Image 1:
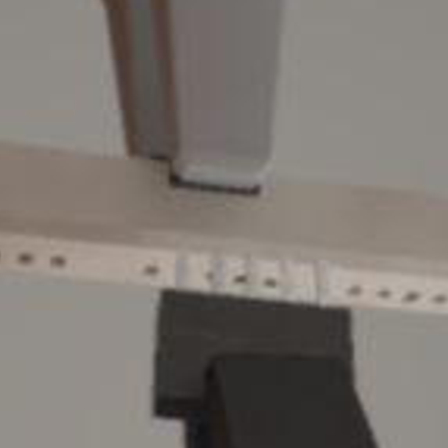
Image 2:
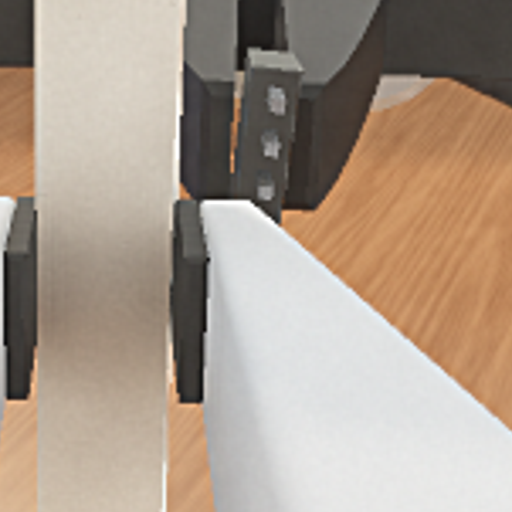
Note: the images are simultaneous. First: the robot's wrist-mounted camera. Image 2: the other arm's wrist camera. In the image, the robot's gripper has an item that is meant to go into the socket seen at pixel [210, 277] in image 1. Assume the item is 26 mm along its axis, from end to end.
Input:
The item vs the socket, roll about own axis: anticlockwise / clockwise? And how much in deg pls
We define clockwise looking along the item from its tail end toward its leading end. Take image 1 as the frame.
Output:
4° anticlockwise

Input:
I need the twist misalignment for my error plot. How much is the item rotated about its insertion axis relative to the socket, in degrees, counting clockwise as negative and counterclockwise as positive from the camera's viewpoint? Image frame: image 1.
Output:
4°

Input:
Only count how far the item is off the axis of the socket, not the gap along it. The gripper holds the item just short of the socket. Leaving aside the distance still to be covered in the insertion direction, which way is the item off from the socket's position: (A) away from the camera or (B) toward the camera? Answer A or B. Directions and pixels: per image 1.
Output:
B

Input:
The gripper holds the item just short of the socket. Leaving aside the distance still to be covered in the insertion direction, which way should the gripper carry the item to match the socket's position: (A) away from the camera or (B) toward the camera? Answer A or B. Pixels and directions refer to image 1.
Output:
A

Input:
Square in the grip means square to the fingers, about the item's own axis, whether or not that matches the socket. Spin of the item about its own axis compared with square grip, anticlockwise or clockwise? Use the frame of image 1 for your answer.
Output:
Anticlockwise

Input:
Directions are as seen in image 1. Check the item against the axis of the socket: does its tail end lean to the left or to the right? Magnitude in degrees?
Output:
4° left

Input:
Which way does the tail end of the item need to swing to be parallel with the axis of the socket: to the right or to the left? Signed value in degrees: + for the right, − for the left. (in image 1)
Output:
4
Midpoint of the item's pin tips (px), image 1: [252, 255]
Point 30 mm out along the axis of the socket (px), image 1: [221, 443]
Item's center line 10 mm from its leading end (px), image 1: [252, 314]
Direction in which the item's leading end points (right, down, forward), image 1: [0.03, -0.90, 0.43]
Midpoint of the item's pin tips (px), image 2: [265, 192]
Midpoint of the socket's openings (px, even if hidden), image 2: [106, 219]
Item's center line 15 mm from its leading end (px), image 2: [260, 165]
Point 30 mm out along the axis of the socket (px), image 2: [127, 147]
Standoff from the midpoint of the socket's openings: 8.6 mm
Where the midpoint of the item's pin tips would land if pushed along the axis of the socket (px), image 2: [268, 216]
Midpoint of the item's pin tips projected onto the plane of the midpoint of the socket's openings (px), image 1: [248, 208]
